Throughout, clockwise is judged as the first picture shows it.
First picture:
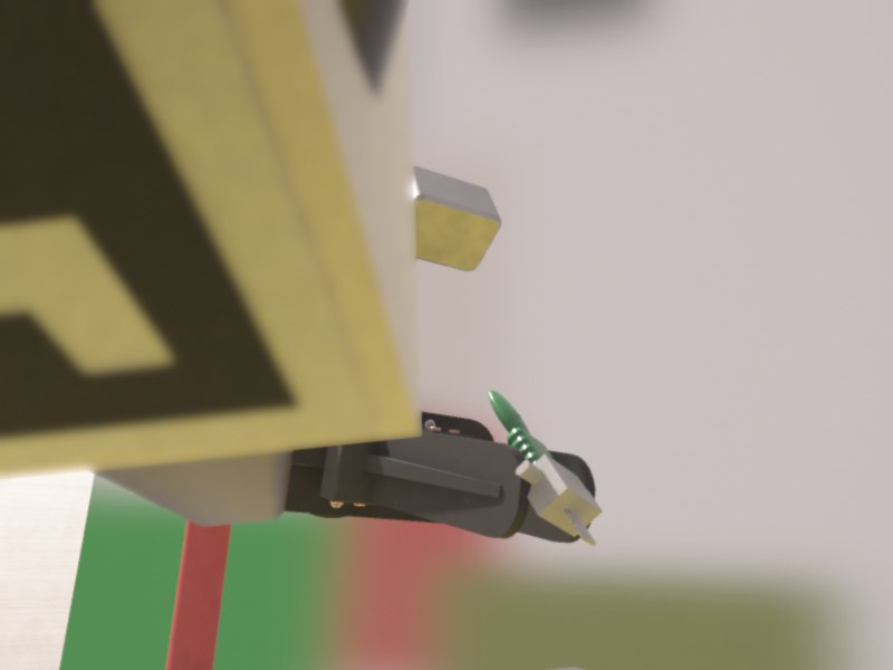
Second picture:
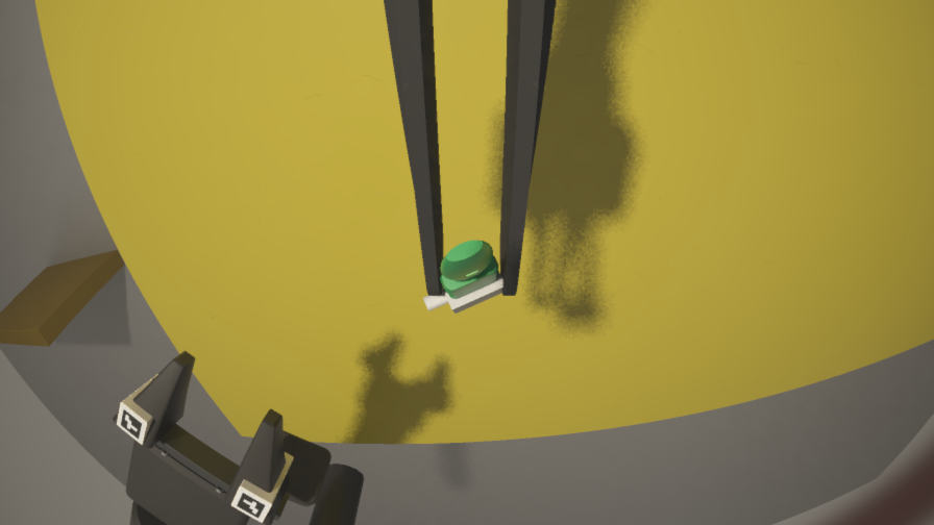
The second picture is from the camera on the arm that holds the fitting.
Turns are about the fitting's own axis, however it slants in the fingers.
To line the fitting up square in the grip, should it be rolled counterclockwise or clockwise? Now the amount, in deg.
Counterclockwise, 24°
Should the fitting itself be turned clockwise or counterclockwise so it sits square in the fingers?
Counterclockwise
